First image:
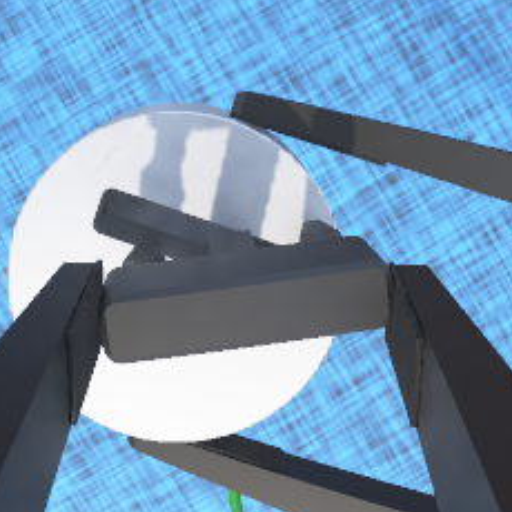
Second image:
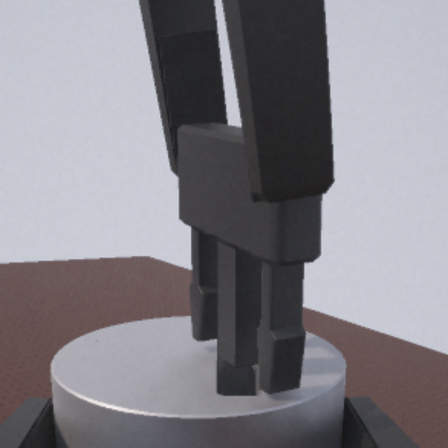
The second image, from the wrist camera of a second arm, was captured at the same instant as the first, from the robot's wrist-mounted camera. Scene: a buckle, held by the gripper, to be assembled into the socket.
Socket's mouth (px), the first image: [200, 243]
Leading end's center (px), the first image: [230, 251]
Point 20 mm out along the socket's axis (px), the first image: [198, 265]
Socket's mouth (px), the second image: [237, 360]
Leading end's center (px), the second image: [242, 360]
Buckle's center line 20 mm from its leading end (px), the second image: [242, 257]
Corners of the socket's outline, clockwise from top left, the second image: [217, 331], [254, 332], [263, 395], [215, 395]
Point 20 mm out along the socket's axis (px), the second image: [238, 260]
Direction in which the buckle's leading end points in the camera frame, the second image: [0.02, 0.95, 0.30]
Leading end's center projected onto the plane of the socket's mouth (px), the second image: [241, 369]
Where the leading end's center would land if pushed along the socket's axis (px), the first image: [230, 249]

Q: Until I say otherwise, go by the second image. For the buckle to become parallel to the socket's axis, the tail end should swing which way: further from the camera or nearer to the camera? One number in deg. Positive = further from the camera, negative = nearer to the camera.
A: +3

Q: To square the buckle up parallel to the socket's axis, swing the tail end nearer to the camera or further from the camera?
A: Further

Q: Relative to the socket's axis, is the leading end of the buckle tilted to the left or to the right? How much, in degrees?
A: 0°

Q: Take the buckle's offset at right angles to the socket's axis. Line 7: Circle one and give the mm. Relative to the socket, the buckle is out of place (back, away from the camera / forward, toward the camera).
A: Forward, toward the camera, 5 mm

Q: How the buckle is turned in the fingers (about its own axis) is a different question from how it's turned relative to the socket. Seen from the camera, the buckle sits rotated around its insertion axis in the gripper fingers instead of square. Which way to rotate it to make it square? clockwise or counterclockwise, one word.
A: clockwise

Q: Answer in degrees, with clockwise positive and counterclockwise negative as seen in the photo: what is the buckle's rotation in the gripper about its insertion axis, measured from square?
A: -8°

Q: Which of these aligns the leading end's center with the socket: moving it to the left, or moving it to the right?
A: Left

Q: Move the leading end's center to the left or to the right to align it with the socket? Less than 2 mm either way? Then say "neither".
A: neither

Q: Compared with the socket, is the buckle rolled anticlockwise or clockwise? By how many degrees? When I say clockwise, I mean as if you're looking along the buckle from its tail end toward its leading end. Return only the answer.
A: 26° anticlockwise

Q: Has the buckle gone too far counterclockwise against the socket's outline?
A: Yes

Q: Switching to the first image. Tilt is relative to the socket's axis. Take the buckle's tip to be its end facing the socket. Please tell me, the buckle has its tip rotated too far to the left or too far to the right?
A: Too far to the left.

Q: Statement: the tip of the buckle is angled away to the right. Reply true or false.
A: false
